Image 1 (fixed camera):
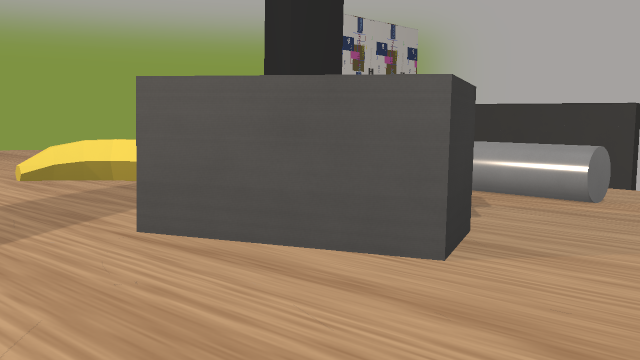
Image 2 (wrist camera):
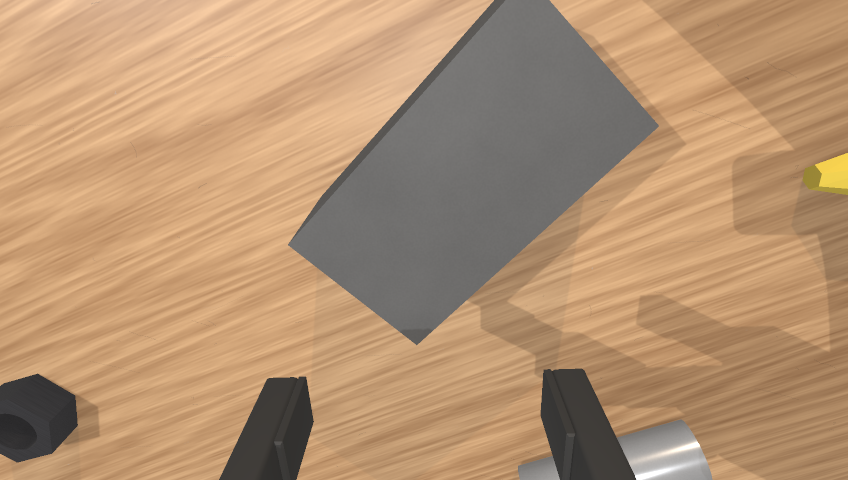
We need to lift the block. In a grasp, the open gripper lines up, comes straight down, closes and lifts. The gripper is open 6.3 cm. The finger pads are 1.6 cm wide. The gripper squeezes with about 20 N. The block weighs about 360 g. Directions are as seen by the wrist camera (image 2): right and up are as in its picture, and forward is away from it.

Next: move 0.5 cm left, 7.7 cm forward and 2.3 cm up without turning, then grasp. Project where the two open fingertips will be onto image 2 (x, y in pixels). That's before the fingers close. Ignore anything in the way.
(341, 286) and (486, 281)

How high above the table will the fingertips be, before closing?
2.6 cm

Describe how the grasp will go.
It slips out as the fingers close.

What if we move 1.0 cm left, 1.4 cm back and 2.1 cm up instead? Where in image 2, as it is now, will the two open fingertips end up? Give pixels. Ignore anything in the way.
(255, 330) and (513, 322)
